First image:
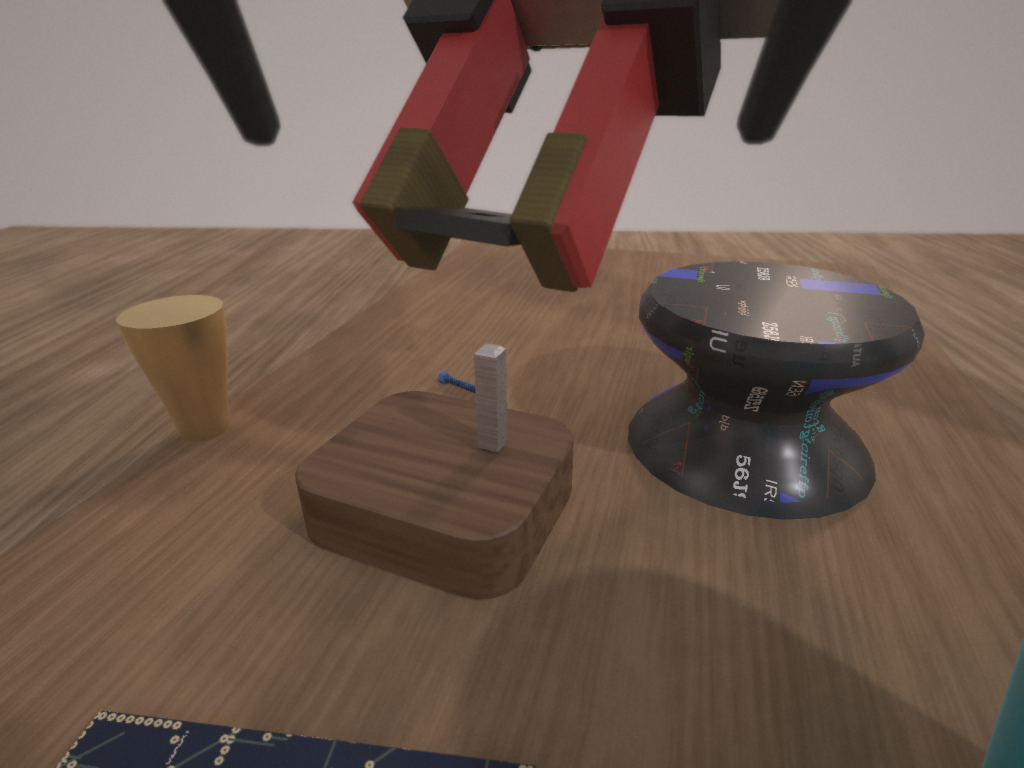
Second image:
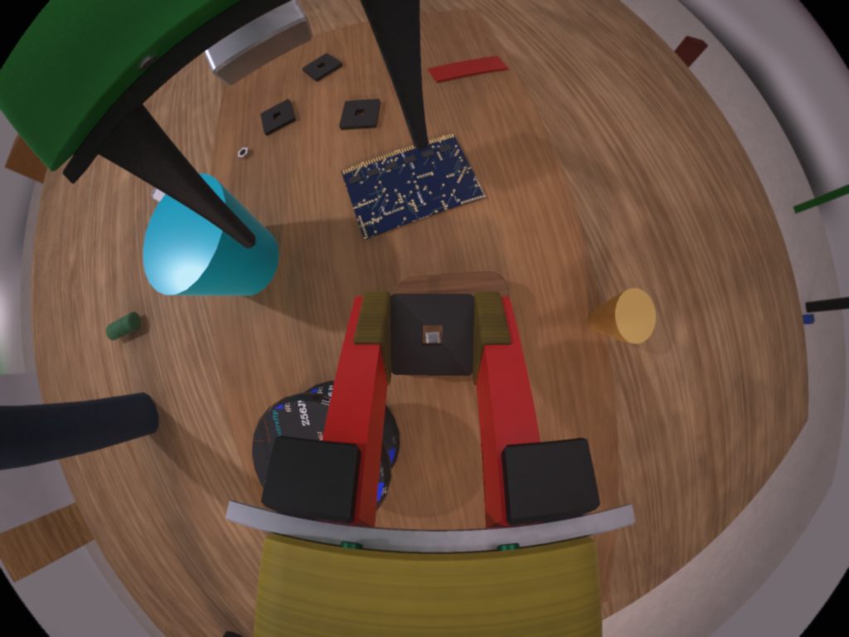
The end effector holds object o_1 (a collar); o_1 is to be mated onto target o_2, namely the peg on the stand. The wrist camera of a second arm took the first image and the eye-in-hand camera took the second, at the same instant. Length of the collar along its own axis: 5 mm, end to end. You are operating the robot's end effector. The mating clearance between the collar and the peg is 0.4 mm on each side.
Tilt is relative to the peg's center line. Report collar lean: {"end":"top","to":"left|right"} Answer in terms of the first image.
{"end":"top","to":"right"}

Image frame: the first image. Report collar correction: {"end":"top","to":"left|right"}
{"end":"top","to":"left"}

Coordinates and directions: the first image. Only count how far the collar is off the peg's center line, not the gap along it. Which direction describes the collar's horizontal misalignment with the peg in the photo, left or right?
Left

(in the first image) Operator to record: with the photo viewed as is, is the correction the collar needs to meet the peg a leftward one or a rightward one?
Rightward

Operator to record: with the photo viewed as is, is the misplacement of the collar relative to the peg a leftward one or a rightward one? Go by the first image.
Leftward

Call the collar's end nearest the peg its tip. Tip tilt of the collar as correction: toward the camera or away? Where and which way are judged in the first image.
As correction, the tip should be tilted 8° away from the camera.

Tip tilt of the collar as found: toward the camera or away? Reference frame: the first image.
As found, the tip is tilted 8° toward the camera.

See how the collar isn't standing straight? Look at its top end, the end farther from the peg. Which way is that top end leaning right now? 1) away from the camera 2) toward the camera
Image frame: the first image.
1

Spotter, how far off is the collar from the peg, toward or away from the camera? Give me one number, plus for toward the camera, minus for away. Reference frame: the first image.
+2.3 mm
